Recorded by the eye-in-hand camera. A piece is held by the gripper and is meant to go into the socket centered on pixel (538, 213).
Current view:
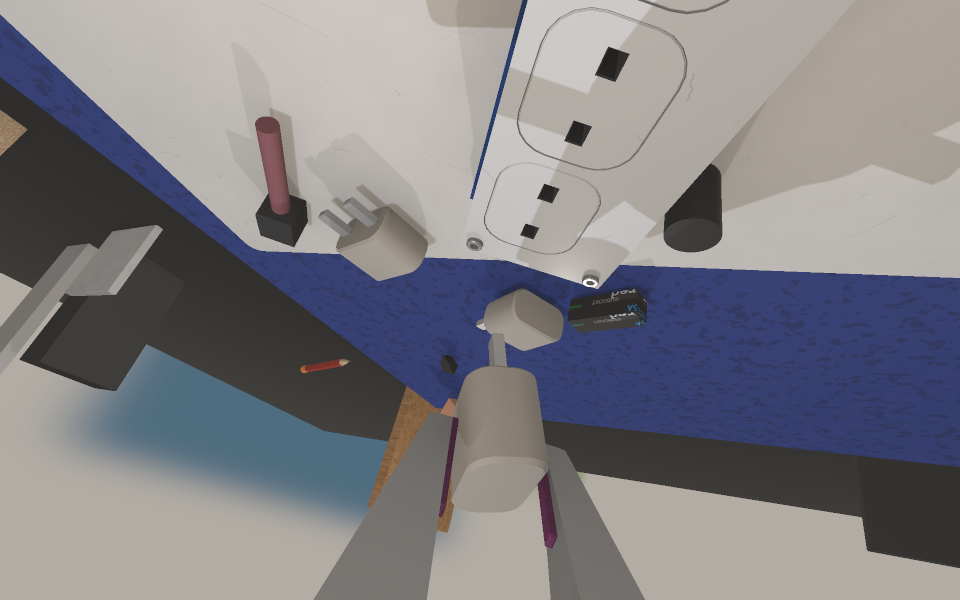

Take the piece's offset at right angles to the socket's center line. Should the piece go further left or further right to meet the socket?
right
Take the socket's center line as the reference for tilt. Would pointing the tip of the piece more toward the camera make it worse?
No
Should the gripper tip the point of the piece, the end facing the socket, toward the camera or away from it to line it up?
Toward the camera
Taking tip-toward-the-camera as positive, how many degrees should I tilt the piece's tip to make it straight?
15 degrees
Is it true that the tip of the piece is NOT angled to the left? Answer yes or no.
no
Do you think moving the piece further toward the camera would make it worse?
No
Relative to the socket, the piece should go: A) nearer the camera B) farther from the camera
A
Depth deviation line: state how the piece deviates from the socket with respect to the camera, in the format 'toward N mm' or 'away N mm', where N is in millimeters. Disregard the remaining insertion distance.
away 29.4 mm
